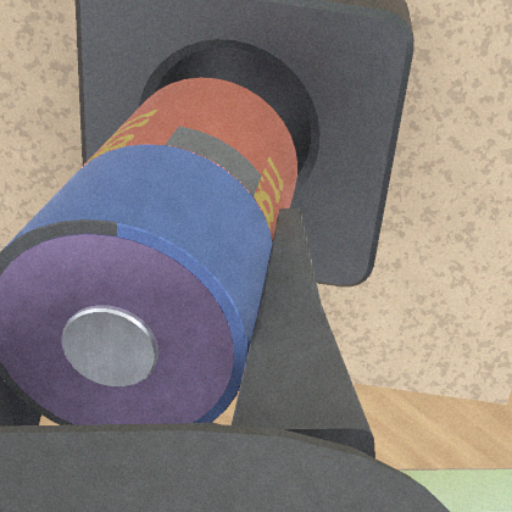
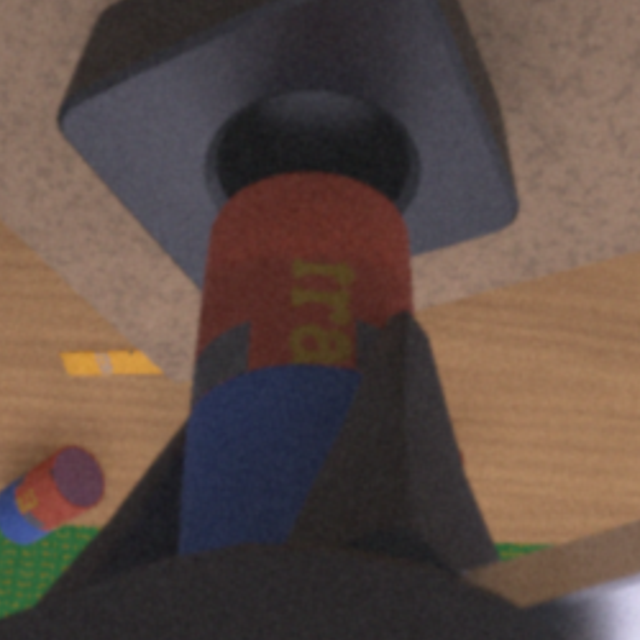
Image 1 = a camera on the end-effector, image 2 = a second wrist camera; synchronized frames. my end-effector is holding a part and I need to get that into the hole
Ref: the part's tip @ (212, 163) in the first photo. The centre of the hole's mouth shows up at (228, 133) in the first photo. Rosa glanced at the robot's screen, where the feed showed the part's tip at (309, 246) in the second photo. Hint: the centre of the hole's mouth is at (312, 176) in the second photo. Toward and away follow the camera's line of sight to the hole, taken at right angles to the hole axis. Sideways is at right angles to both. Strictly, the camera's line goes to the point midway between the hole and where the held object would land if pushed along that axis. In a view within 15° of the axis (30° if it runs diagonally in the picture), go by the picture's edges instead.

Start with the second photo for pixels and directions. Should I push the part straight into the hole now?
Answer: Yes. It's lined up and straight, so guide it straight in.
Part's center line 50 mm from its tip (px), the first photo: (138, 297)
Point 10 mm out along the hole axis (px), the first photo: (220, 149)
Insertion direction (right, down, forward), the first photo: [0.04, -0.51, 0.86]
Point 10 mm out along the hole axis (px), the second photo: (310, 214)
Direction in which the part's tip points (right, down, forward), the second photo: [-0.11, -0.86, 0.49]
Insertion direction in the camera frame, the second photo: [-0.11, -0.86, 0.49]
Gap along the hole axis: 18 mm
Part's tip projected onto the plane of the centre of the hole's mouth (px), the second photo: (312, 175)
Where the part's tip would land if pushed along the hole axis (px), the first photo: (228, 133)
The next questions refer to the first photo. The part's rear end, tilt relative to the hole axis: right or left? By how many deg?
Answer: Left, 0.1°
